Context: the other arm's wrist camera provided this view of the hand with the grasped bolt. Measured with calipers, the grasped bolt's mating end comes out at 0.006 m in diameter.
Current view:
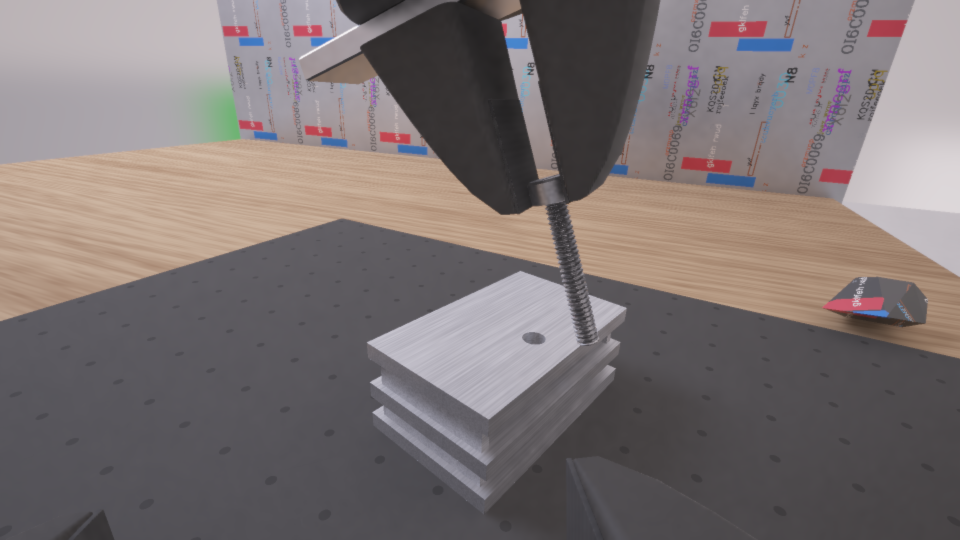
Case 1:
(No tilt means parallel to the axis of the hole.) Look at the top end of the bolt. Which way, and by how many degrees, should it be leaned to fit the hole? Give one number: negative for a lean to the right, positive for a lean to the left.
-19°

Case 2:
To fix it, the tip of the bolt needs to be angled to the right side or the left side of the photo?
It needs to be angled to the left side.

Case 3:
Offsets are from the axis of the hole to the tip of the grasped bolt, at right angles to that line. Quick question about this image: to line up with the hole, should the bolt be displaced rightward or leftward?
It should be displaced leftward.

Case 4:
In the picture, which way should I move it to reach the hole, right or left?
left

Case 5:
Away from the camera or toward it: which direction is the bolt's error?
Toward the camera.

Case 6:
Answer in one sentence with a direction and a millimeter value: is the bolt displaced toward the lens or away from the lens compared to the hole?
It is displaced 17.9 mm toward the lens.

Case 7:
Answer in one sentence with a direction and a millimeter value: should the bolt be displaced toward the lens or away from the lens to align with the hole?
It should be displaced 17.9 mm away from the lens.

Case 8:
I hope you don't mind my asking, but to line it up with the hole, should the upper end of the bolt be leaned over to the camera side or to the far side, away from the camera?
Camera side

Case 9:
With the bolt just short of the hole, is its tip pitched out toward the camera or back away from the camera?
Out toward the camera
